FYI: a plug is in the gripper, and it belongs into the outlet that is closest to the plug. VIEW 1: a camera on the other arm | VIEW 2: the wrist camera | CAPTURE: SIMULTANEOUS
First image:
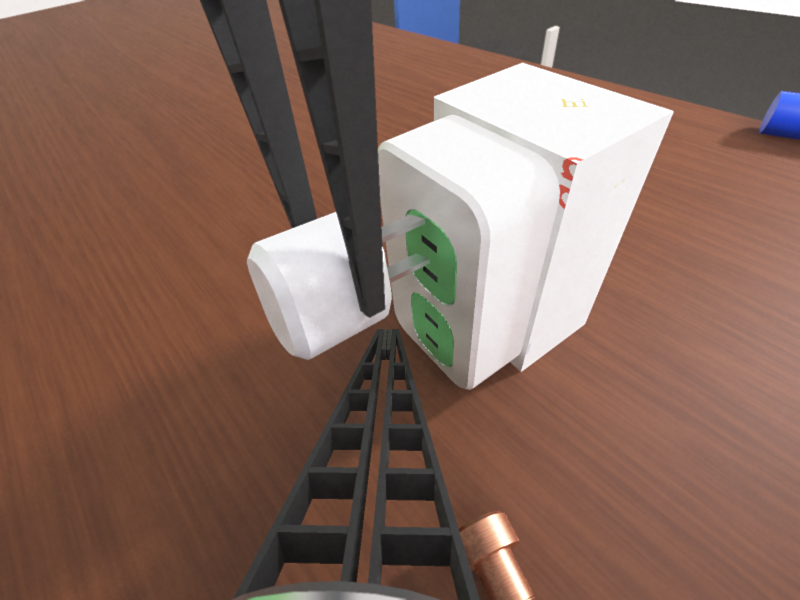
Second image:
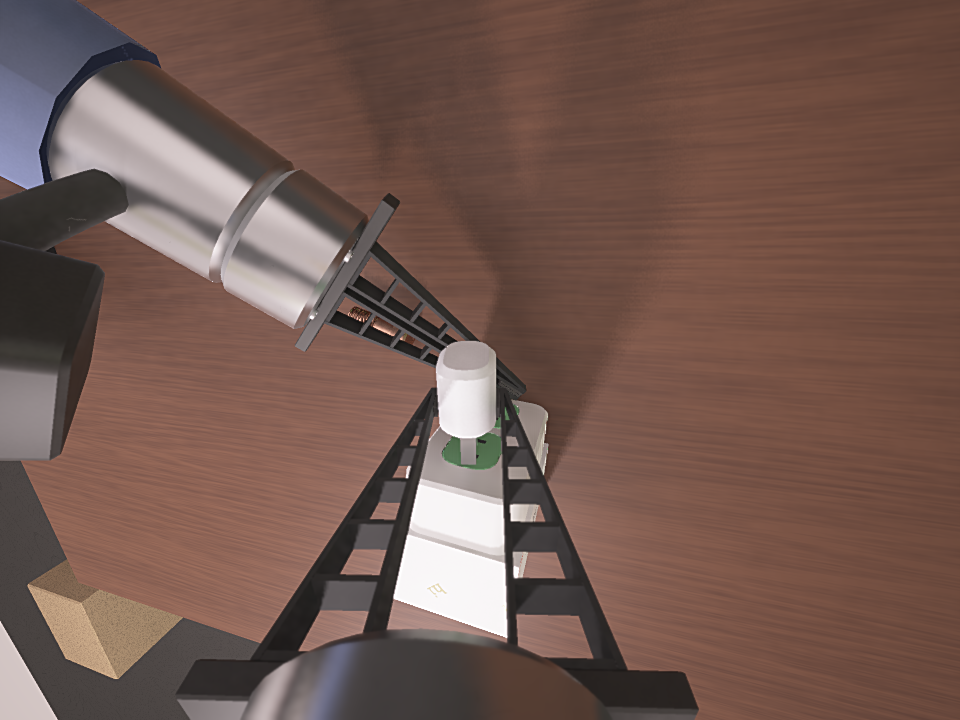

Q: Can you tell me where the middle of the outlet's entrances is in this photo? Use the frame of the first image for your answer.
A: (429, 259)
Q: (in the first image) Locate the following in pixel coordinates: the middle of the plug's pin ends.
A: (421, 238)
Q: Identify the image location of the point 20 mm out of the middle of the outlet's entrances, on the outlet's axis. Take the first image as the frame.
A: (377, 288)
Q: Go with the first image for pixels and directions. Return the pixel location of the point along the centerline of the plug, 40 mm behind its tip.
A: (301, 294)
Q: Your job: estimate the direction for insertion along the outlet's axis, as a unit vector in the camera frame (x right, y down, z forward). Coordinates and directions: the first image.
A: [0.81, -0.47, 0.34]
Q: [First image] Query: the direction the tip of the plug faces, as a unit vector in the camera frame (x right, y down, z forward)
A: [0.78, -0.42, 0.46]
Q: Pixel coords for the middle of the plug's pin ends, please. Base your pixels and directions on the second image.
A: (469, 454)
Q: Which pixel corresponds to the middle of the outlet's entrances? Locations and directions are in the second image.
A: (474, 447)
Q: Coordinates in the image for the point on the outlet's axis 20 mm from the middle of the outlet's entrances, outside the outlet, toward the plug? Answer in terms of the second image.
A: (477, 409)
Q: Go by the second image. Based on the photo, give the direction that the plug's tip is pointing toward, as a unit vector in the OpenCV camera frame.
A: [0.01, 0.90, 0.44]
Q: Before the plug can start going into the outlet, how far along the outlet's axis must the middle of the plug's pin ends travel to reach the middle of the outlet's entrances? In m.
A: 0.0025 m
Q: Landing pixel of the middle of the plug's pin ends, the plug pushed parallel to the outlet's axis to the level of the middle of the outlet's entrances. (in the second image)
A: (469, 459)
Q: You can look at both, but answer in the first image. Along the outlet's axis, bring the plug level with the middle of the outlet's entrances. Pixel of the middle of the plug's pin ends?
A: (427, 235)
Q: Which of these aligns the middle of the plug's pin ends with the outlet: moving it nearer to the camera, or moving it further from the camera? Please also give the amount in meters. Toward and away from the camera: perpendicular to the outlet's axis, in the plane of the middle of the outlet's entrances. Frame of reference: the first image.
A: Further, 0.0065 m
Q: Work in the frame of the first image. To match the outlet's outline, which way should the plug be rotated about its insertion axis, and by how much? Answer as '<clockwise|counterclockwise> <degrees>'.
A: clockwise 15
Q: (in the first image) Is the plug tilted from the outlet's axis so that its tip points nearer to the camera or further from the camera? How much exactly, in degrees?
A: Further, 7 degrees
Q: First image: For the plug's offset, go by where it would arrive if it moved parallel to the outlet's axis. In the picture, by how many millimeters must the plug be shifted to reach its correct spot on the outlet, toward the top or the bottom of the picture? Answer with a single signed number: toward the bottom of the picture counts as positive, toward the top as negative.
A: +6.8 mm
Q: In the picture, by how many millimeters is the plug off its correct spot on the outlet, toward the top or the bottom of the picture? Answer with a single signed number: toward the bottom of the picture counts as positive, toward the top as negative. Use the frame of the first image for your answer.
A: -6.8 mm
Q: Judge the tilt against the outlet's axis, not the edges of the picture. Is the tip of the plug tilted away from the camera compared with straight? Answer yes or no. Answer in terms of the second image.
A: yes
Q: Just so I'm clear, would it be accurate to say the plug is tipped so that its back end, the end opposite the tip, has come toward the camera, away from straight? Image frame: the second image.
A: Yes
